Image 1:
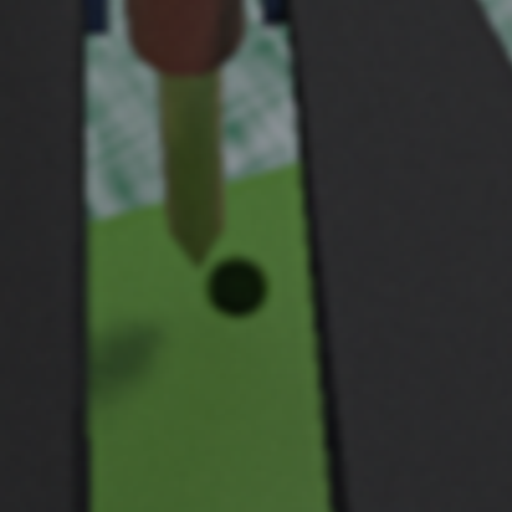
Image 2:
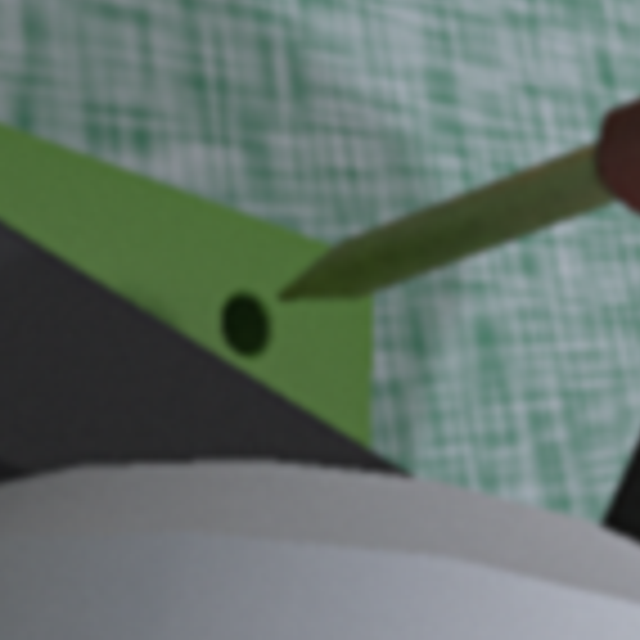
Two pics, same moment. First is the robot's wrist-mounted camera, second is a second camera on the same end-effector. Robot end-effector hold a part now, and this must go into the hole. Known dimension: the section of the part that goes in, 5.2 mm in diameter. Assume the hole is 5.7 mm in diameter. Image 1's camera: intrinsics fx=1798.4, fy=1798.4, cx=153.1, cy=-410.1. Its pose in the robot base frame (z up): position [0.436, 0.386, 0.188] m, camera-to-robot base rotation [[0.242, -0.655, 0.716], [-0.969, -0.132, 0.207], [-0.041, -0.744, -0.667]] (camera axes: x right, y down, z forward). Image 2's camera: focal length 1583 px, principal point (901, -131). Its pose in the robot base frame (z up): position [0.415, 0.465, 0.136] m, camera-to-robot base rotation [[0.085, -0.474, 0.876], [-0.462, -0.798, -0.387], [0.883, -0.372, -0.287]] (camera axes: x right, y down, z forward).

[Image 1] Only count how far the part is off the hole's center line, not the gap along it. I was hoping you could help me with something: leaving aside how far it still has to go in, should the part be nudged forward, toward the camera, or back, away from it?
back
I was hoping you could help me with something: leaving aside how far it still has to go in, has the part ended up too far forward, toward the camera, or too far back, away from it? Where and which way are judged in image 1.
forward
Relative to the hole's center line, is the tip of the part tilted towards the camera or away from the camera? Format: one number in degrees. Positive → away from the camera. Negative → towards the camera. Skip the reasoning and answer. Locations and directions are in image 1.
0
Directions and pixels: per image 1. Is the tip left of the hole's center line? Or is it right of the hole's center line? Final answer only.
Left
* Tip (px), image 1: (197, 264)
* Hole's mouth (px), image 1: (236, 286)
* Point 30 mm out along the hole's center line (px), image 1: (232, 107)
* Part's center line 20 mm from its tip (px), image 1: (191, 143)
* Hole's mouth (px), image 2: (247, 324)
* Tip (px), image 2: (279, 296)
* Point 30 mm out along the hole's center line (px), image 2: (518, 221)
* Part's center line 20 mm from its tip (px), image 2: (465, 225)
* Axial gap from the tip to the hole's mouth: 8 mm
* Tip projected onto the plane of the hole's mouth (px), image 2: (213, 321)
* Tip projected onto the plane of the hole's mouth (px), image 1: (199, 304)
